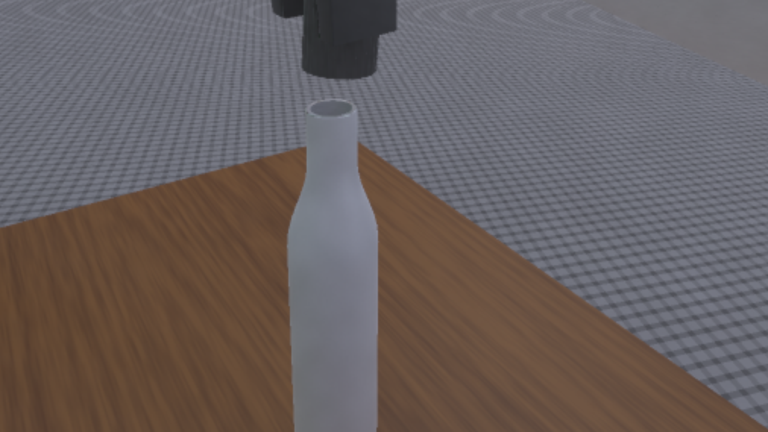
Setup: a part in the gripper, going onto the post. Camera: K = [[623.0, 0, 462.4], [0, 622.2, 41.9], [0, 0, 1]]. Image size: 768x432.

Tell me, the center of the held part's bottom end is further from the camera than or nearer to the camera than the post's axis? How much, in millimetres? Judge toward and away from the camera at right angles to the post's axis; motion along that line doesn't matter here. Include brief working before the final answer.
Leading end at (339, 68), post at (331, 108)
Gap along the axis ≈ 11.8 mm
Pushed straight on, it lands at (339, 106)
Its miss has a component of 1.5 px further from the camera
Scale that way ≈ 1.3 px/mm
Offset = 1.5 / 1.3 = 1.2 mm
=> Further, 1.2 mm
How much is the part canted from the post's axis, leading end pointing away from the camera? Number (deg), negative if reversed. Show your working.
Leading end at (339, 68)
10 mm back along its center line: (341, 34)
If it were straight, that would be at (339, 34)
The difference has a component of 0.3 px further from the camera
At about 0.95 px/mm, that's 0.3 / 0.95 = 0.3 mm
Its rear end leans asin(0.3 / 10) = 2° that way, so its leading end points nearer to the camera
=> -2
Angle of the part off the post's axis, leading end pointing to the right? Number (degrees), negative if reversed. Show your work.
Leading end at (339, 68)
10 mm back along its center line: (341, 34)
If it were straight, that would be at (339, 34)
The difference has a component of 2.2 px to the right
At about 3.59 px/mm, that's 2.2 / 3.59 = 0.6 mm
Its rear end leans asin(0.6 / 10) = 3° that way, so its leading end points to the left
=> -3
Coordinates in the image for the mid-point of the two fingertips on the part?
(331, 21)
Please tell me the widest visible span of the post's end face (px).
52 px
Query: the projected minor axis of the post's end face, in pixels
19 px
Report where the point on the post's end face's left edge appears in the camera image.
(305, 108)
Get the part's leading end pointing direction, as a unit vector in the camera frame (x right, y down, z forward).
[-0.10, 0.97, 0.23]
